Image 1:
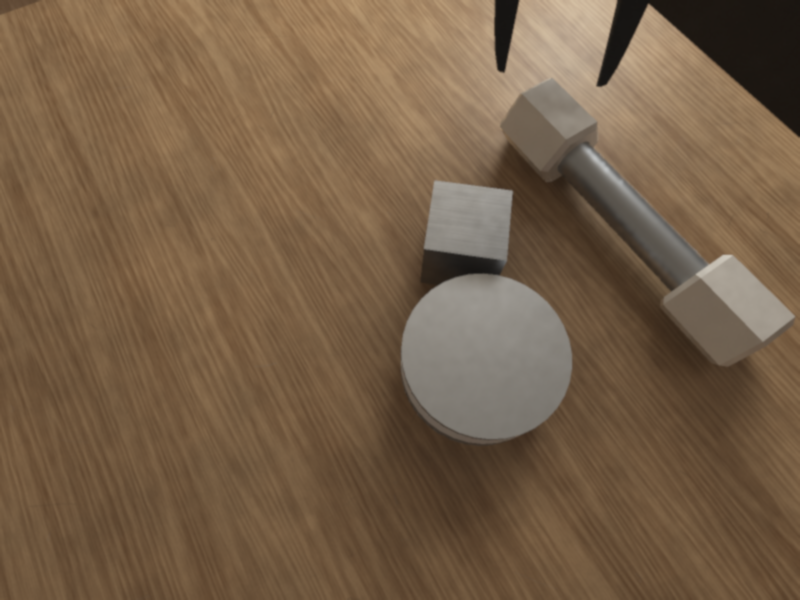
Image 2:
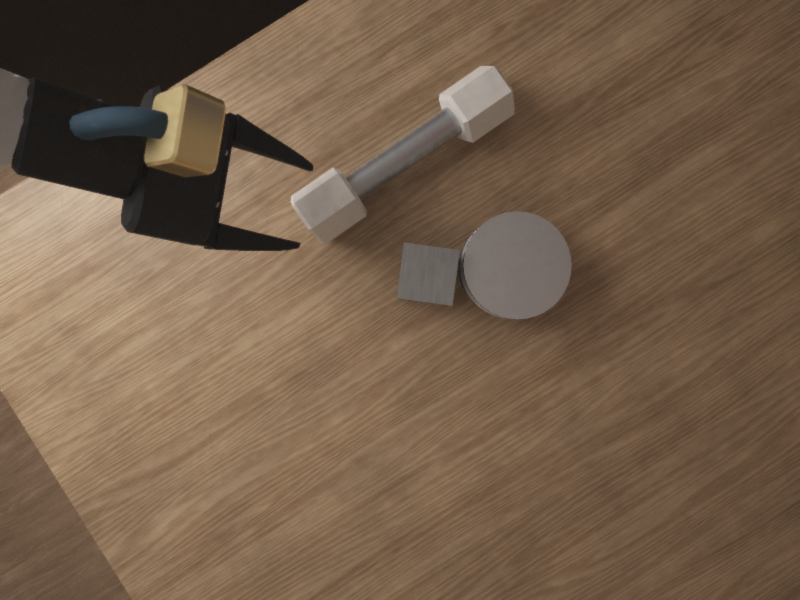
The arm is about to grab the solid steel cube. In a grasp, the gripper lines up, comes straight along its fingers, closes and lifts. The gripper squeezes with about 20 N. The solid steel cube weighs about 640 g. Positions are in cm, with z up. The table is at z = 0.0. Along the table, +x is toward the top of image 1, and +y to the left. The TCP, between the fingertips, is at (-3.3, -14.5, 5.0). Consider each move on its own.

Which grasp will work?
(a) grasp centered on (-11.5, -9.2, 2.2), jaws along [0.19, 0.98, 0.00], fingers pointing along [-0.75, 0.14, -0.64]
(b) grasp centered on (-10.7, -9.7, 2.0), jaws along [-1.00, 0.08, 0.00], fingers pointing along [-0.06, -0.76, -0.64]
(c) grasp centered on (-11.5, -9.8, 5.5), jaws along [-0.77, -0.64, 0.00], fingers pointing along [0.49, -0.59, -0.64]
(a)
